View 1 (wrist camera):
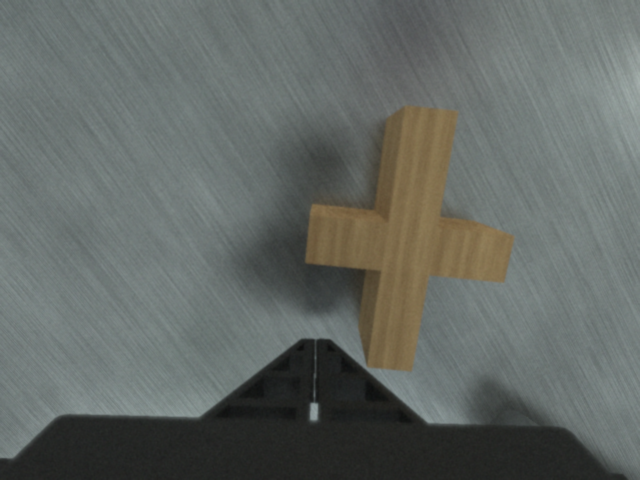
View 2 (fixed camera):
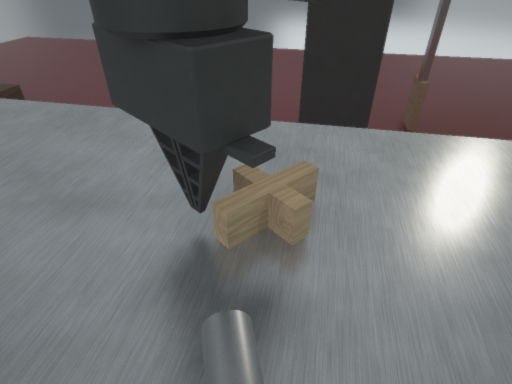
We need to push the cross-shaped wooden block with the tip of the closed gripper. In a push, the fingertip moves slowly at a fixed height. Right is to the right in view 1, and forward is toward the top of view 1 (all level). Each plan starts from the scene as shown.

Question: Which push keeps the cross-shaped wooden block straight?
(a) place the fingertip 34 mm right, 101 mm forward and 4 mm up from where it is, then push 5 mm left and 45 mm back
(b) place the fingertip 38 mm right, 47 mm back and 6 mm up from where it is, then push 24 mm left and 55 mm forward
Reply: (a)

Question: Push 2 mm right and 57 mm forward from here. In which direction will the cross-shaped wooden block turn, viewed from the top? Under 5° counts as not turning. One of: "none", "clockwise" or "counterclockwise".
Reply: clockwise

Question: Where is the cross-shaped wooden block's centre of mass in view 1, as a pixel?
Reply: (398, 239)

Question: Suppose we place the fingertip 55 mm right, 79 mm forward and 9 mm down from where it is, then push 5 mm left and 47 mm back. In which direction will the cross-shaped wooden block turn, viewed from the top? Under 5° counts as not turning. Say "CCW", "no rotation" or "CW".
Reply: CW

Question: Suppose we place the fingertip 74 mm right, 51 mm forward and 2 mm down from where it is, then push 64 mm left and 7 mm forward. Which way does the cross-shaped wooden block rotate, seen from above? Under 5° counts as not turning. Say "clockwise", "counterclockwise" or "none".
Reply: counterclockwise

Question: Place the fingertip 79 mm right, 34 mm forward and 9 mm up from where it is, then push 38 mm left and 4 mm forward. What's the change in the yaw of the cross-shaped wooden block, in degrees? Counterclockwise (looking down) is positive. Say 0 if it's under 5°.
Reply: 0

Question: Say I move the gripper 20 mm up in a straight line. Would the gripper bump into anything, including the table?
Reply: No.

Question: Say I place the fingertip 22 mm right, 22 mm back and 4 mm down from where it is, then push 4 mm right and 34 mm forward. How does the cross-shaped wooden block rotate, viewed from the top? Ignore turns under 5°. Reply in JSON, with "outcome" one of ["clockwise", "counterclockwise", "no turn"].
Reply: {"outcome": "no turn"}

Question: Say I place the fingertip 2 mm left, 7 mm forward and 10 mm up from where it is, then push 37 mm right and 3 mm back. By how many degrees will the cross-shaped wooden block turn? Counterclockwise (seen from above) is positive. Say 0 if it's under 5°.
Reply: 29

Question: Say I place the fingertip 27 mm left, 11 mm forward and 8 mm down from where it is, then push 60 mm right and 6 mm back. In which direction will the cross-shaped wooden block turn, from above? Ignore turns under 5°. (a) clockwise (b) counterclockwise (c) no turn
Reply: b
